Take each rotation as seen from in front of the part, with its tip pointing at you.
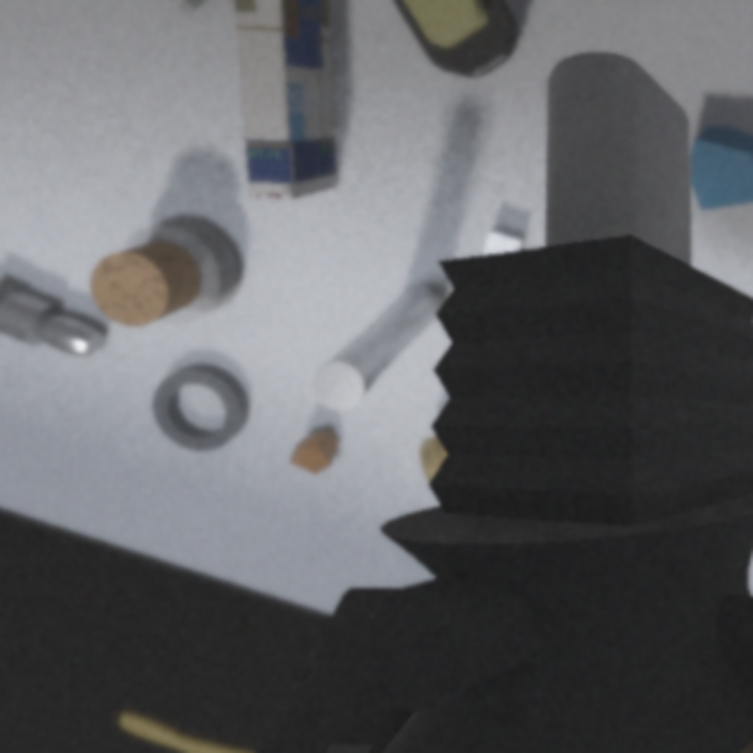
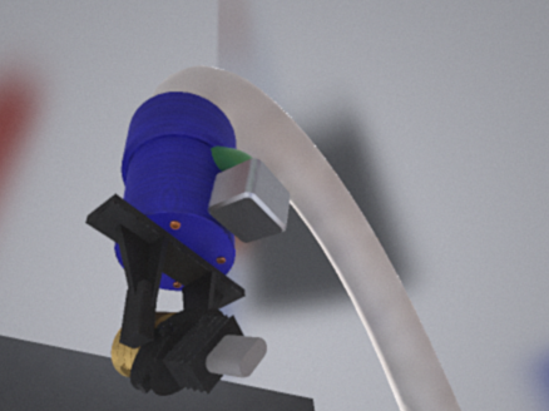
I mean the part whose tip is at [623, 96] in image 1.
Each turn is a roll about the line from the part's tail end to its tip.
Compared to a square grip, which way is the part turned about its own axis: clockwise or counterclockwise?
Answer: Clockwise
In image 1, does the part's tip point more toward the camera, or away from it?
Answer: Away
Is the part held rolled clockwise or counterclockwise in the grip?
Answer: Clockwise
